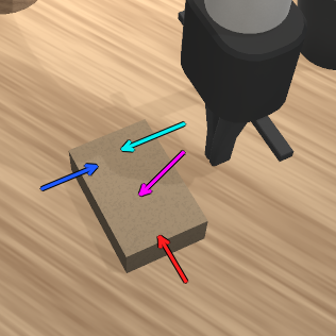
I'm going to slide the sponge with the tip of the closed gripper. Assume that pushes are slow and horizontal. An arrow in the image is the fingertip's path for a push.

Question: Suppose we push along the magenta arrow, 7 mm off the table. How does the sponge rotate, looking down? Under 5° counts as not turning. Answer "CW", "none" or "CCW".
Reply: none
